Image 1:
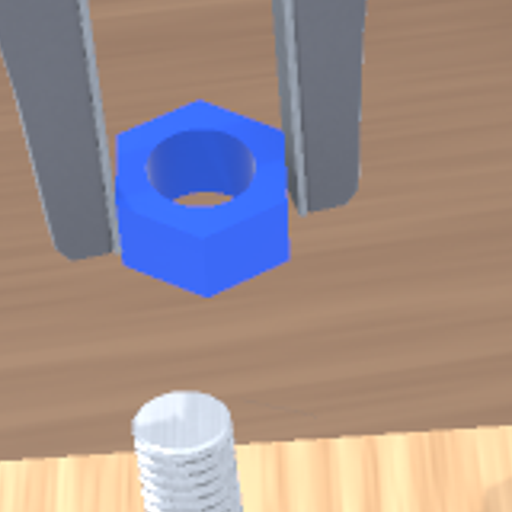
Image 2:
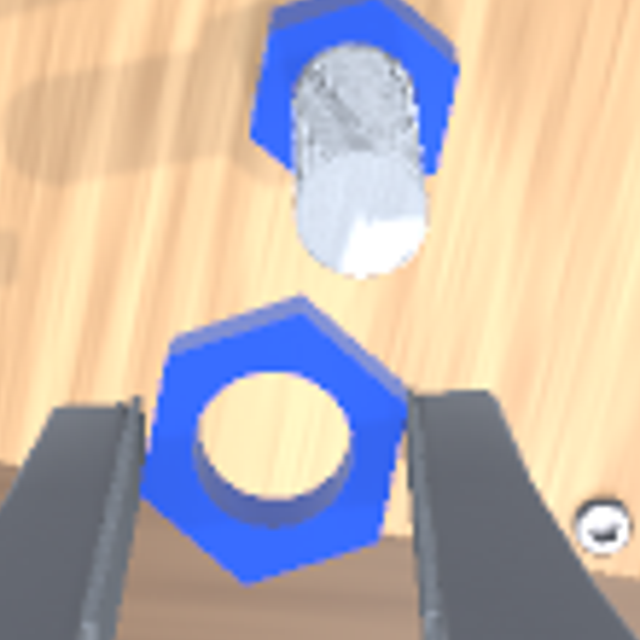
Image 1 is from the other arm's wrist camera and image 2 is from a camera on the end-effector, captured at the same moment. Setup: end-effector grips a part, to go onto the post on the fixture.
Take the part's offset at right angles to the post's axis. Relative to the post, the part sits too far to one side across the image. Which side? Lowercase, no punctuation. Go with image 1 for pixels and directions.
right

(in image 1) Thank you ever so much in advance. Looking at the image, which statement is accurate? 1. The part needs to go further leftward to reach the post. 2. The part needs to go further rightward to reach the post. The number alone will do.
1

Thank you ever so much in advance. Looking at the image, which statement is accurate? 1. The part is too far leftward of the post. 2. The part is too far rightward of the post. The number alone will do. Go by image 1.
2

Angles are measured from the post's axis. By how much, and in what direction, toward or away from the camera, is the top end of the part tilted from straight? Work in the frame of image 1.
11.6° toward the camera

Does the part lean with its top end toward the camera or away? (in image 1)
toward

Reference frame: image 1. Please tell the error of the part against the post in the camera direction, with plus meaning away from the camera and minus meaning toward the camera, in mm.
+10.7 mm
